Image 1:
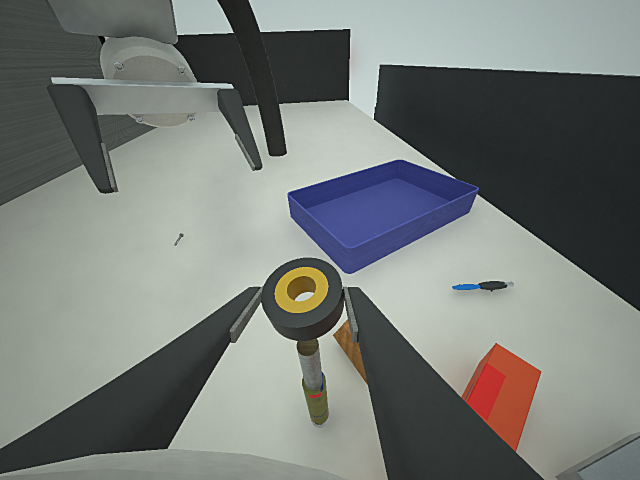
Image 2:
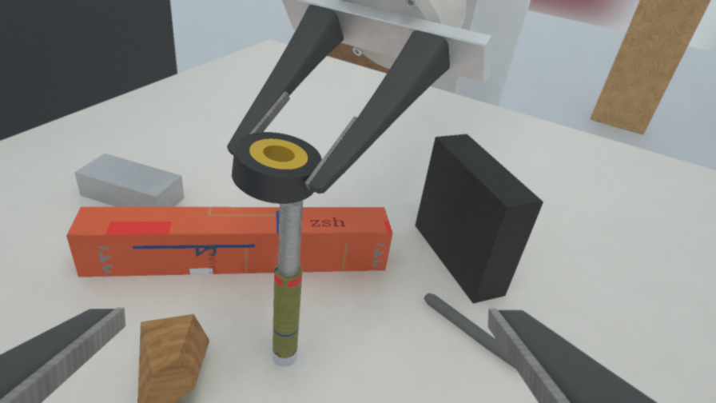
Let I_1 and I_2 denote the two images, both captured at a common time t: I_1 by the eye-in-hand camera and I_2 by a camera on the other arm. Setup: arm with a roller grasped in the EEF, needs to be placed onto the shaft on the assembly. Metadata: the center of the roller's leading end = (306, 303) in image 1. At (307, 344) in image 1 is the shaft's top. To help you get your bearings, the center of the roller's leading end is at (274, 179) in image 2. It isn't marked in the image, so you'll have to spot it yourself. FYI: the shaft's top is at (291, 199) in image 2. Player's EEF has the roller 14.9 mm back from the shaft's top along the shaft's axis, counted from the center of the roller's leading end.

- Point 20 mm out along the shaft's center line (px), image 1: (303, 319)
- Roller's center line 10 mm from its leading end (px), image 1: (302, 290)
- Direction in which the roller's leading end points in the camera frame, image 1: [0.12, 0.73, 0.68]
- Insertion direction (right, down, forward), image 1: [0.03, 0.79, 0.62]
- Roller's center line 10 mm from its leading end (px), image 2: (278, 157)
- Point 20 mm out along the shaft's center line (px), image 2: (293, 158)
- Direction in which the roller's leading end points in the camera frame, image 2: [-0.23, 0.80, 0.55]
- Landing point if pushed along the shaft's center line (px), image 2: (274, 210)
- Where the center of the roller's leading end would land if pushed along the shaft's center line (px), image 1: (309, 322)

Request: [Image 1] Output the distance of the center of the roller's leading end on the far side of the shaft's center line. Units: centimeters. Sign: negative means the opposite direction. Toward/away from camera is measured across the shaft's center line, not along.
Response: +1.04

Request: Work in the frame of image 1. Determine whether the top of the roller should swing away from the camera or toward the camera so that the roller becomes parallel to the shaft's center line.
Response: Away

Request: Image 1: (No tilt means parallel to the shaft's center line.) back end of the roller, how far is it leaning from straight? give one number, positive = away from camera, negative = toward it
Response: -4°

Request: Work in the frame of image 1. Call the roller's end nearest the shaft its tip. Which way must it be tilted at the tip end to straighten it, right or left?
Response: left

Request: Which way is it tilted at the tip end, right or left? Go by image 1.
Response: right

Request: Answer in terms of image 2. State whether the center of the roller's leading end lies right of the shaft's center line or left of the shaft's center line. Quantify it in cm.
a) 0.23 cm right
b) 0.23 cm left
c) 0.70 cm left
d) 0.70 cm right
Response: c
